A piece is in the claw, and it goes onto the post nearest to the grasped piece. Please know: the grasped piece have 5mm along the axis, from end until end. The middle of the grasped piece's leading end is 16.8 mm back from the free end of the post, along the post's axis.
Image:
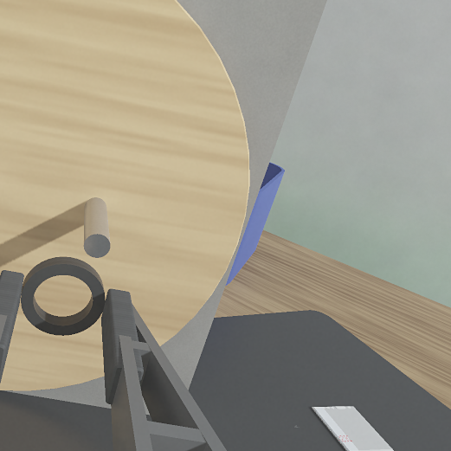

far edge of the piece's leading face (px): (62, 326)
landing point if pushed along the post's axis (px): (65, 265)
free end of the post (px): (97, 246)
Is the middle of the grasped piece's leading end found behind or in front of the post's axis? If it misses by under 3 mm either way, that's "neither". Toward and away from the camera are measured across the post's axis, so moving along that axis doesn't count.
behind
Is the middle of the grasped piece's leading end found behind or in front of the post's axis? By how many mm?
behind, 8 mm
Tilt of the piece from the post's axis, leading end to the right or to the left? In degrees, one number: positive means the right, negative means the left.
-4
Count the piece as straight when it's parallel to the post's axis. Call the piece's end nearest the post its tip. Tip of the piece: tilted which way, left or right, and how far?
4° to the left
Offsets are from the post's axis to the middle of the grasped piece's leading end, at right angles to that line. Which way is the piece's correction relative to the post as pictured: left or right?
Right
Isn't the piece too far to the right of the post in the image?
No
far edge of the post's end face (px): (96, 257)
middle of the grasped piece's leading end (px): (62, 292)
